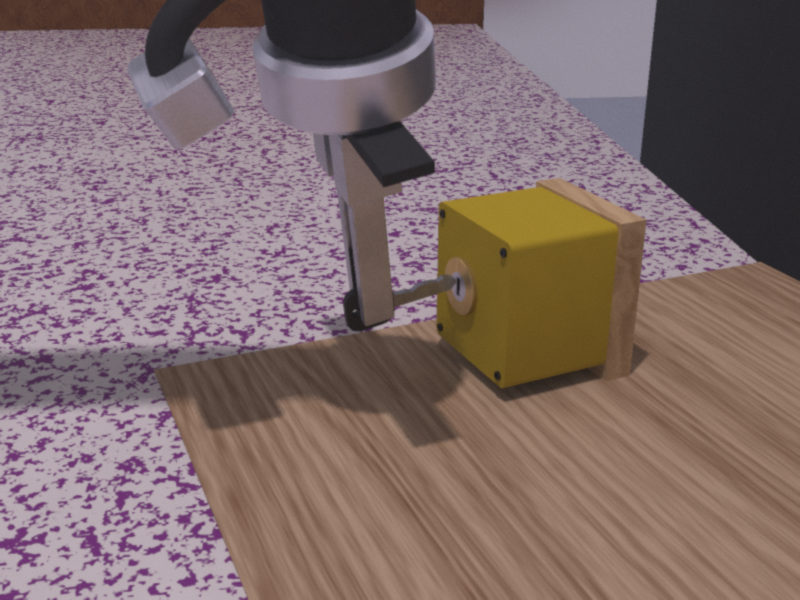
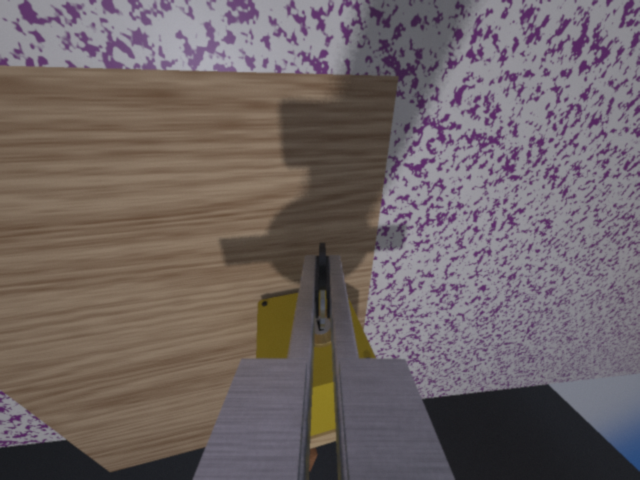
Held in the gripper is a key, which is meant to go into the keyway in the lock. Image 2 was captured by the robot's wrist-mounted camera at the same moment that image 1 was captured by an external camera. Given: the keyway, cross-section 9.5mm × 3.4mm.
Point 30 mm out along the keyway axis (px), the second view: (317, 291)
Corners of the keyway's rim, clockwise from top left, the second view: (316, 319), (320, 318), (324, 330), (318, 331)
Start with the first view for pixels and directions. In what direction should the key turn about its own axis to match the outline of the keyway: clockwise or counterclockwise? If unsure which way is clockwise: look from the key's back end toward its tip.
Counterclockwise
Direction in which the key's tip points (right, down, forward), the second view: [0.01, 0.94, 0.35]
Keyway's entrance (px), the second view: (319, 324)
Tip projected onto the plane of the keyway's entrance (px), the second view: (322, 328)
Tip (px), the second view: (322, 327)
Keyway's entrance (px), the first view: (458, 286)
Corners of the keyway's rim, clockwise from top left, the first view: (456, 276), (460, 279), (459, 296), (456, 294)
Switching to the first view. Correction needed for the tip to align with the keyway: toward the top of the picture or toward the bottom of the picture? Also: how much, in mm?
Down, 3.7 mm
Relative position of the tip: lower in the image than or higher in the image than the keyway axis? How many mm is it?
Higher, 3.7 mm
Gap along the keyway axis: 1.4 mm
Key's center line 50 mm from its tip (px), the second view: (322, 258)
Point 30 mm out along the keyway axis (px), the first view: (403, 297)
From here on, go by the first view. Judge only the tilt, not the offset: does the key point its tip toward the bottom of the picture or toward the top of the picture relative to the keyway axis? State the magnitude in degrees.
Up, 6°
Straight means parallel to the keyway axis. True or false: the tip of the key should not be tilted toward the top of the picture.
True
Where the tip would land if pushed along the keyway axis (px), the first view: (457, 279)
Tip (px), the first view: (454, 279)
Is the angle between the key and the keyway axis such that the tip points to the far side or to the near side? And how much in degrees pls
Near side, 8°
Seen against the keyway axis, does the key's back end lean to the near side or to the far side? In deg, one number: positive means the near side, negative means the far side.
-8
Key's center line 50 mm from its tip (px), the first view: (359, 309)
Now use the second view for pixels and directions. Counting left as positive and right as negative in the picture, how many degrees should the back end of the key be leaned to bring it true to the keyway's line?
3°
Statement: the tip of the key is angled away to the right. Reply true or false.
false
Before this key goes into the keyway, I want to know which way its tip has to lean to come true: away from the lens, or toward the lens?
Away from the lens
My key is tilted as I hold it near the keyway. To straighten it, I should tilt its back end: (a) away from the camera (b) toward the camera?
b
